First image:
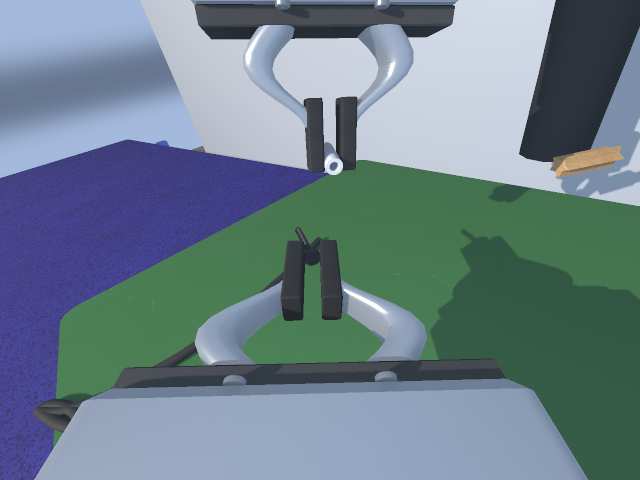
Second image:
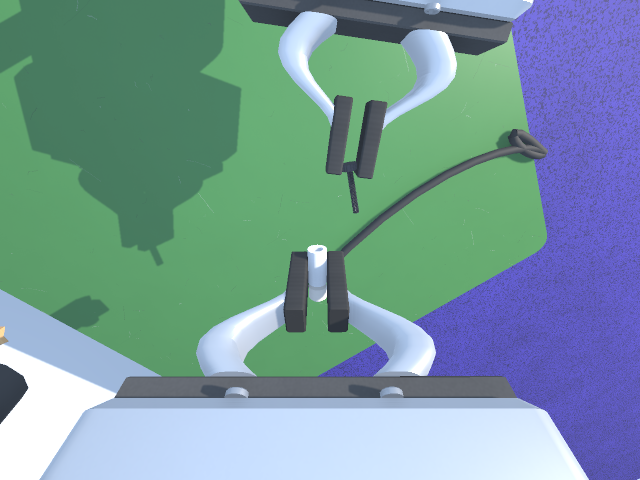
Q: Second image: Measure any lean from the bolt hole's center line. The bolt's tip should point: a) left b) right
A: a

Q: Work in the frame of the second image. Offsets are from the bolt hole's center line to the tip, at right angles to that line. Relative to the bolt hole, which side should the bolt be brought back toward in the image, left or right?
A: Left

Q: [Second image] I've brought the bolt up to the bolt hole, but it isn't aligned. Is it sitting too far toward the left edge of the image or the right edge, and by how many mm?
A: The right edge, 16.3 mm

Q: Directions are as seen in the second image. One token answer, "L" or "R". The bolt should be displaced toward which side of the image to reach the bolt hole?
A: L

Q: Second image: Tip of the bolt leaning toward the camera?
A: No

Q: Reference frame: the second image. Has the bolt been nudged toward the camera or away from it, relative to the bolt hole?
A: Away from it

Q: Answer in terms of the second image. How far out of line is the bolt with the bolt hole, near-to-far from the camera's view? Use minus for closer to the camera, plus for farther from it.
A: +28.5 mm
